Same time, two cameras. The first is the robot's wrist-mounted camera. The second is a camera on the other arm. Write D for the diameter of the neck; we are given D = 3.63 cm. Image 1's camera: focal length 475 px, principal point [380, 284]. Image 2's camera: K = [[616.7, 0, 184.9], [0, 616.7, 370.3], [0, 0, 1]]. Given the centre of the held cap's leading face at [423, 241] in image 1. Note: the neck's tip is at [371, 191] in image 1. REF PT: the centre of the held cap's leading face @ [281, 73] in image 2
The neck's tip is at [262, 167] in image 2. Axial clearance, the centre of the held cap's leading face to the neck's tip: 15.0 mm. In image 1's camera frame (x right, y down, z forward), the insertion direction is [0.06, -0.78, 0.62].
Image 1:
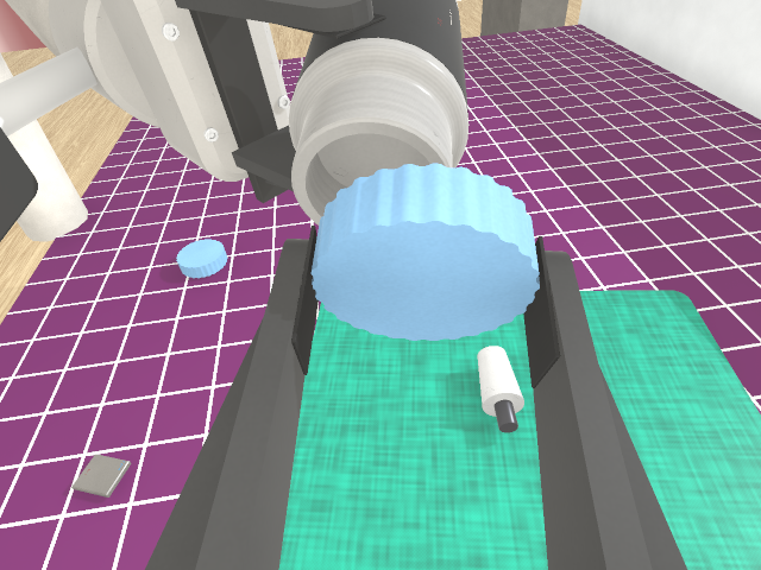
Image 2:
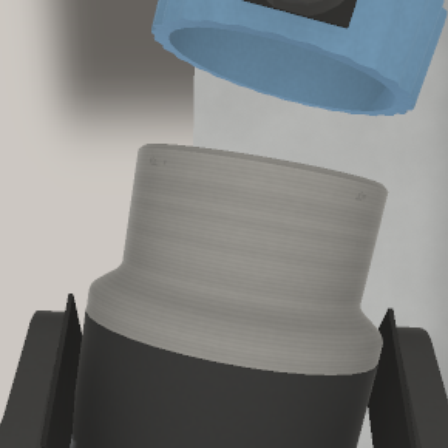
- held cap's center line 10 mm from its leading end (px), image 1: [422, 282]
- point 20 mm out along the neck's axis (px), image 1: [363, 258]
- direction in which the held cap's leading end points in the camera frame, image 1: [0.06, -0.85, 0.53]
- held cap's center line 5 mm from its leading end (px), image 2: [291, 39]
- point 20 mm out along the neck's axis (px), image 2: [291, 15]
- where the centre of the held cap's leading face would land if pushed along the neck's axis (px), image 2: [262, 172]
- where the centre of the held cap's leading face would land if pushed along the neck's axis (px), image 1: [424, 192]
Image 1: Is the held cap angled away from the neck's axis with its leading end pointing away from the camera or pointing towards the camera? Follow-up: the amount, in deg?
6 degrees towards
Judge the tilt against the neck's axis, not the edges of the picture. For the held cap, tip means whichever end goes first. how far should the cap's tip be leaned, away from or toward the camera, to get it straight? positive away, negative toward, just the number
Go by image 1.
+6°
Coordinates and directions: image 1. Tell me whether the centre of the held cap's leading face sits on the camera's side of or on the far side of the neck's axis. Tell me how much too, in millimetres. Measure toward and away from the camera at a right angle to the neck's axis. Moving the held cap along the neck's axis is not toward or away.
1 mm to the camera's side
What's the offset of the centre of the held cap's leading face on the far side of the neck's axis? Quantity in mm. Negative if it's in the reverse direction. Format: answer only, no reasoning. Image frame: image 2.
12
